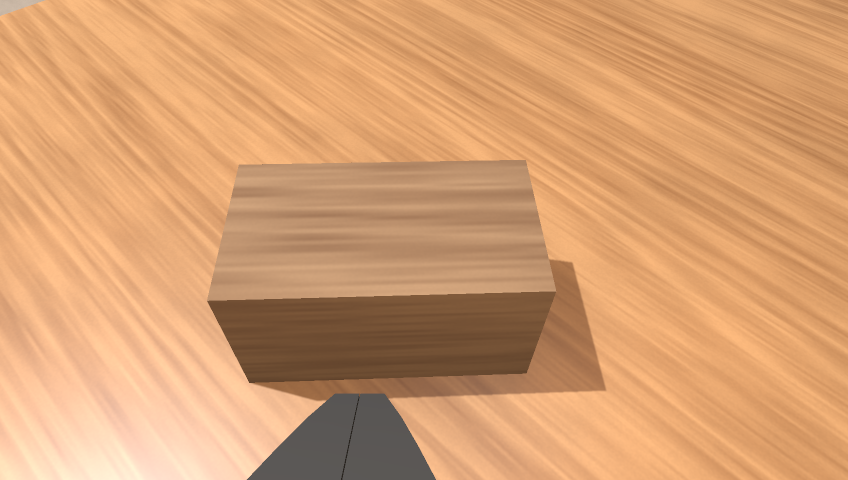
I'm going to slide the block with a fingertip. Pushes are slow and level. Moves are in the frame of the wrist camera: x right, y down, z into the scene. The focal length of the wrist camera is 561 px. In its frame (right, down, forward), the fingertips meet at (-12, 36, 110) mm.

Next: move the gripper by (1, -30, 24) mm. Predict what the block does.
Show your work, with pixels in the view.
The push goes from (360, 424) to (377, 267).
In the view, it goes mostly up.
The center of mass is at (386, 272). Projected to the push's height, it's at (384, 240).
The push's line passes through the center of mass.
Pushing up, through the center of mass, slides it with almost no turn.
Answer: It slides along with almost no turn.
